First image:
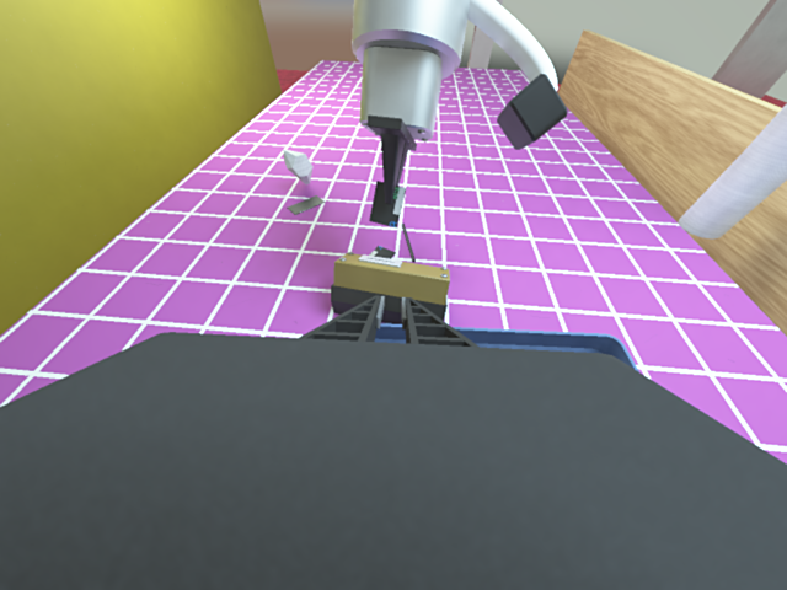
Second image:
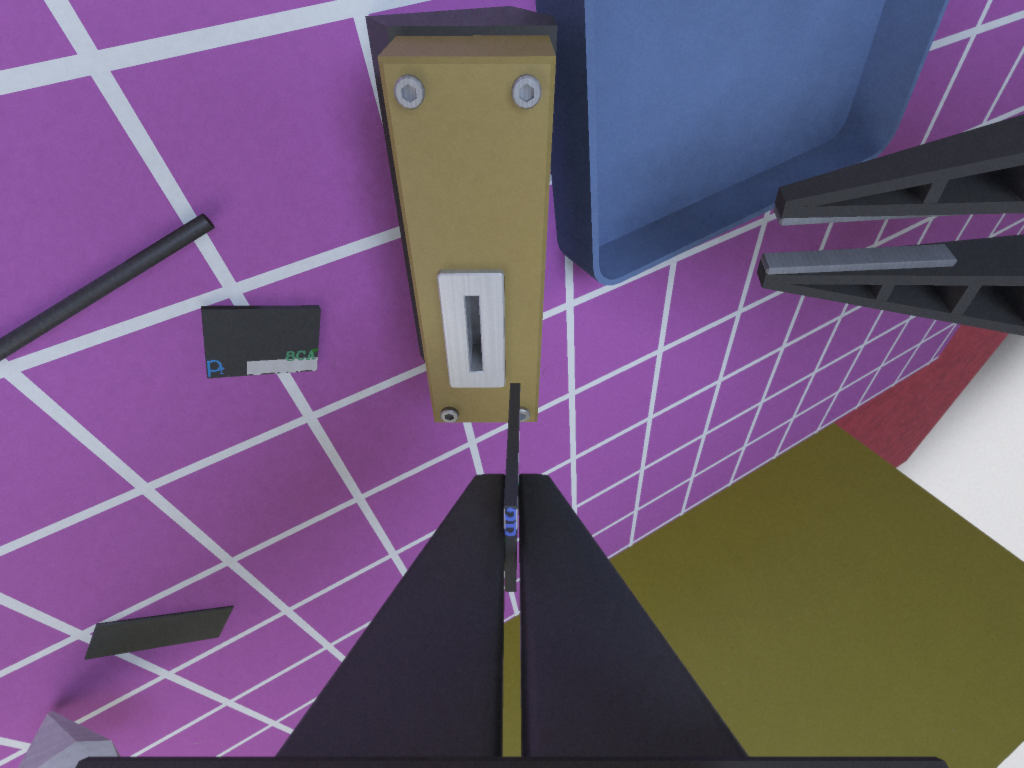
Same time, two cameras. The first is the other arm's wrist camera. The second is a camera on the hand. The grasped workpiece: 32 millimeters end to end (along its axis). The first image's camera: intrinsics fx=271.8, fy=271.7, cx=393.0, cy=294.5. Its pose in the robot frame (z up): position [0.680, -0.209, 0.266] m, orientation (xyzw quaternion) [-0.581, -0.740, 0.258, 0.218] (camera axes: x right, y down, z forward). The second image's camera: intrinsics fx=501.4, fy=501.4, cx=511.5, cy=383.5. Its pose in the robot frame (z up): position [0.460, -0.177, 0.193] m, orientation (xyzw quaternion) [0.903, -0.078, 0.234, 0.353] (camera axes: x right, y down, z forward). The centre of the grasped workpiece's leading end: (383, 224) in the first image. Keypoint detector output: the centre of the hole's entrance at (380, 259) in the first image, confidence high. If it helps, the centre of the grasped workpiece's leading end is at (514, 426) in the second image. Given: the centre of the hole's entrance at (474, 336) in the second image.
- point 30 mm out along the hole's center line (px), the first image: (384, 226)
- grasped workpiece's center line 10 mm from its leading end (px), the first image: (385, 212)
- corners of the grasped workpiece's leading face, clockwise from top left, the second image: (510, 382), (520, 382), (519, 464), (510, 464)
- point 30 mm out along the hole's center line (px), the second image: (468, 418)
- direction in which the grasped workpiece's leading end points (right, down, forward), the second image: [0.03, -0.60, 0.80]
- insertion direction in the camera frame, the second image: [-0.01, -0.68, 0.73]
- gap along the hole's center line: 33.2 mm
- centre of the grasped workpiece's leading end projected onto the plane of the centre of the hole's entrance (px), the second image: (513, 333)
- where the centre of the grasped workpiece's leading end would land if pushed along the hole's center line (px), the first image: (379, 263)
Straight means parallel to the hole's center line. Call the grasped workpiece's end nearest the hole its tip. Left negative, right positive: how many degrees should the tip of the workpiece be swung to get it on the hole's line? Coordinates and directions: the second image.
-2°
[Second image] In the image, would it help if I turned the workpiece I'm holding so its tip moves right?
No
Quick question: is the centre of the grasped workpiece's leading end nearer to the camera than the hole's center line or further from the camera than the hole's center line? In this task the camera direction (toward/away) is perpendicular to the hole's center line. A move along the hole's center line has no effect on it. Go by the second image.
nearer
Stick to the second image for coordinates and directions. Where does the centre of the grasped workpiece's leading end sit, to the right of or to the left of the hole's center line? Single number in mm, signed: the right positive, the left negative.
10.5
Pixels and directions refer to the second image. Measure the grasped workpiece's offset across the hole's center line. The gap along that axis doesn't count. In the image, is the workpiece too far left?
No
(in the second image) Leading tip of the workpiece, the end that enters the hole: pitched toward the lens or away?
Away
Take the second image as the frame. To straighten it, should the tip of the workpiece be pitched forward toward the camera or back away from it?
The tip should be pitched forward toward the camera.
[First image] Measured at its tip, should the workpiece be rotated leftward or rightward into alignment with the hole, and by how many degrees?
Rightward, 6°
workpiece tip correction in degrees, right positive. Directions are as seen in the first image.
6
